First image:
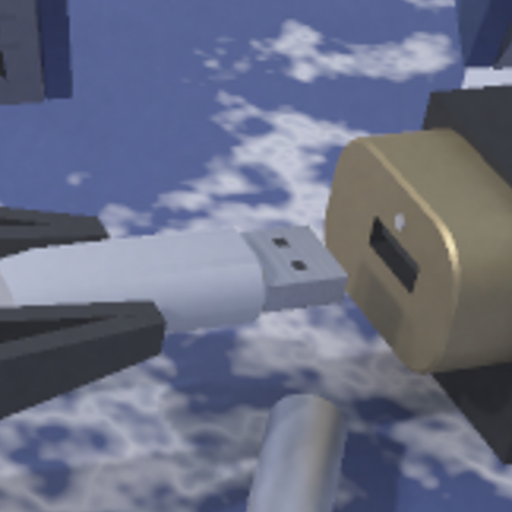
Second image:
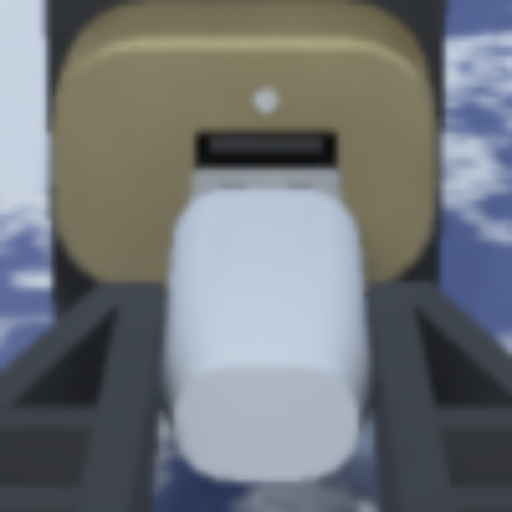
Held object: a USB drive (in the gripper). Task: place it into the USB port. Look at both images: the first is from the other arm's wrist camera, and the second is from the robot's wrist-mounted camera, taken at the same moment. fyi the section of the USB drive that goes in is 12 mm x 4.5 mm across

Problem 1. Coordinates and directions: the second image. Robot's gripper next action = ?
It's lined up and straight, so slide it straight in.
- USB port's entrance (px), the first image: (393, 254)
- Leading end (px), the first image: (325, 263)
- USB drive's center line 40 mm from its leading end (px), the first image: (42, 298)
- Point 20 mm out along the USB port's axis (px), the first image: (257, 271)
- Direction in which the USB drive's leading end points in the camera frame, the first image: [0.95, -0.10, 0.30]
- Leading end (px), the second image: (266, 195)
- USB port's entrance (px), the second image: (266, 157)
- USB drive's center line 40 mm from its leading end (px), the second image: (266, 389)
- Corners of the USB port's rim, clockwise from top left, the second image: (194, 130), (337, 130), (337, 183), (195, 183)
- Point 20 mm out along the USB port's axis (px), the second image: (266, 235)
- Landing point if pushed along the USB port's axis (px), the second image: (266, 157)
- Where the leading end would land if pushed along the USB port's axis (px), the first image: (393, 254)
